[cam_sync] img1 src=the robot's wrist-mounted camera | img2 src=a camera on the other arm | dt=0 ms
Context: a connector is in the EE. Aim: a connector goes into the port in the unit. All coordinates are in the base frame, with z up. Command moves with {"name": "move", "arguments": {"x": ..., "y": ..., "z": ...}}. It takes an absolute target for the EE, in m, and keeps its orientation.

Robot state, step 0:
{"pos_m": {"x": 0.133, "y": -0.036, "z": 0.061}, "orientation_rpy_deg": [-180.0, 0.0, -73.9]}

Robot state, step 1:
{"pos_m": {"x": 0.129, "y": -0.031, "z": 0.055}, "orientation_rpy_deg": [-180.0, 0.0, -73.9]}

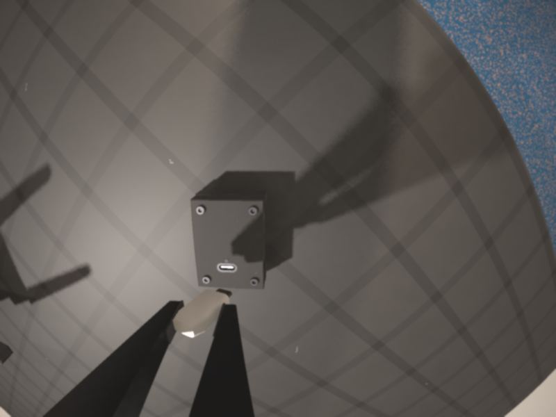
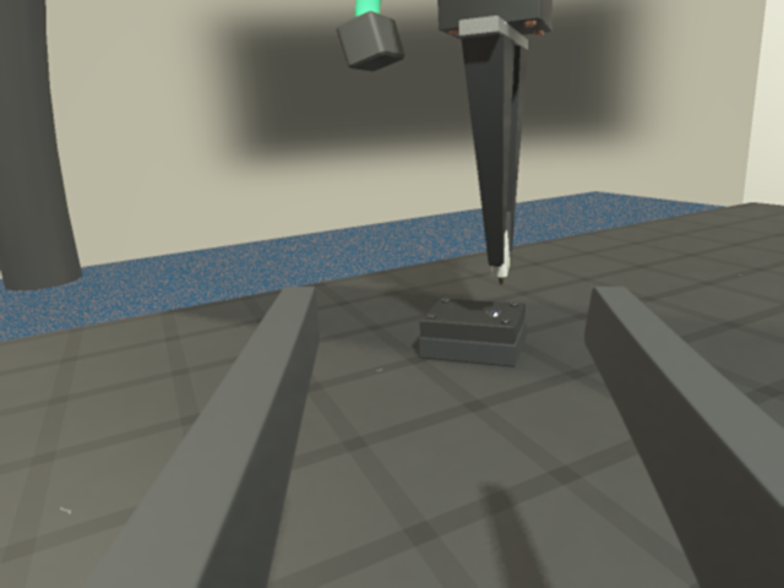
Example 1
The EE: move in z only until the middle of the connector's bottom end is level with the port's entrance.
{"name": "move", "arguments": {"x": 0.129, "y": -0.031, "z": 0.036}}

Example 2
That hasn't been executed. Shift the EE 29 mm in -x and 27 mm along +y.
{"name": "move", "arguments": {"x": 0.100, "y": -0.004, "z": 0.055}}
